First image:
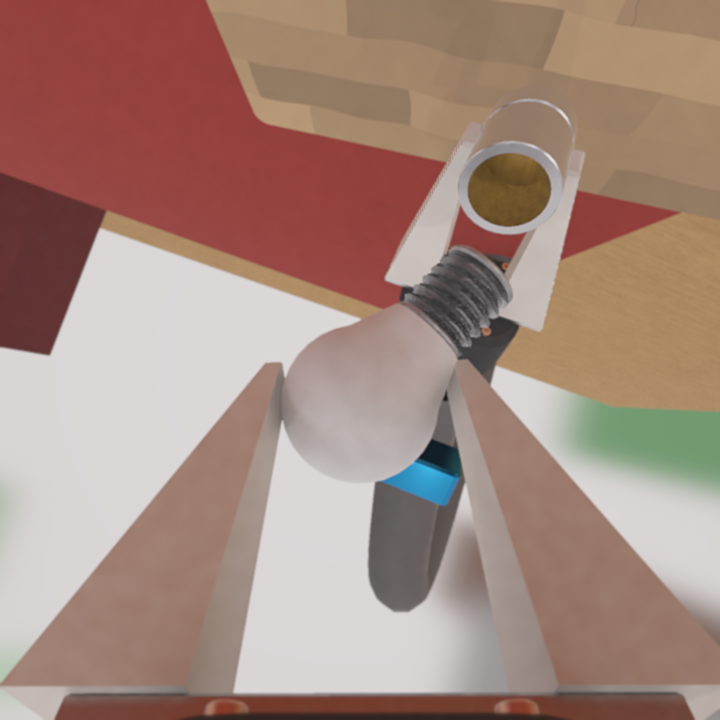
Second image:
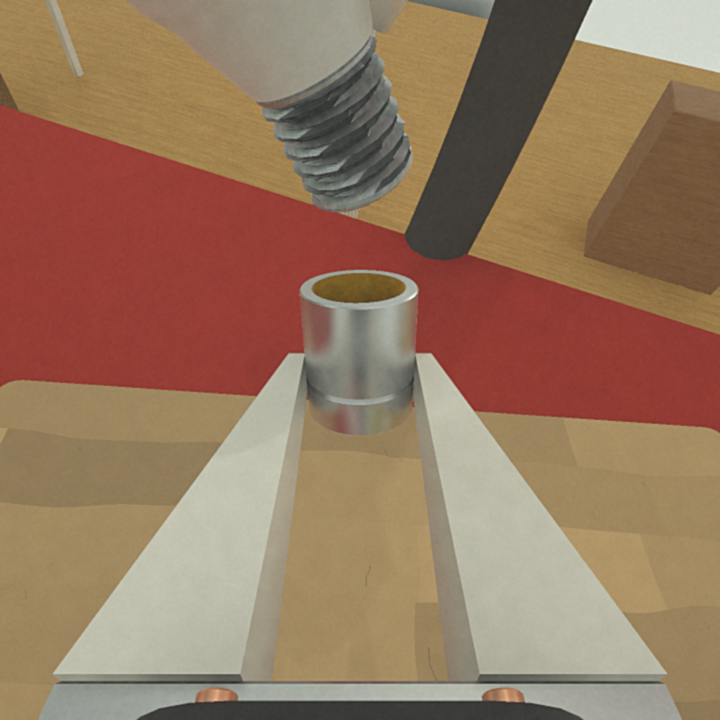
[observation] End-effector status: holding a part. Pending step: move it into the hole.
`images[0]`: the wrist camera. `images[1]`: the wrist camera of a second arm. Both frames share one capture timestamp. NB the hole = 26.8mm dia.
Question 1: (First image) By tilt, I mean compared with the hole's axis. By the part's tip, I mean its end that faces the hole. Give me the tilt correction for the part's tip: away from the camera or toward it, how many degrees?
Away from the camera, 25°
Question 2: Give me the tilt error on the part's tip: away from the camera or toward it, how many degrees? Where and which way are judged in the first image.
Toward the camera, 25°
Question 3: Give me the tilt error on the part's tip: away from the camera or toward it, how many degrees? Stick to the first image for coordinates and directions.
Toward the camera, 25°
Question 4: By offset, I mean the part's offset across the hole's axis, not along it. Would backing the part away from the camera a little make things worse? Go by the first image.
Yes
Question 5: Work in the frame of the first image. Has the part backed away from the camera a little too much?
Yes
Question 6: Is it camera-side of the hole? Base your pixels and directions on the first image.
No.
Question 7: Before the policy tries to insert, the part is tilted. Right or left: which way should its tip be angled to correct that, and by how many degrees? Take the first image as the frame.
Left, 23 degrees
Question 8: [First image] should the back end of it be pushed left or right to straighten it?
right
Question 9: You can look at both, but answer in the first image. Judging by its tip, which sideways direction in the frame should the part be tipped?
Left
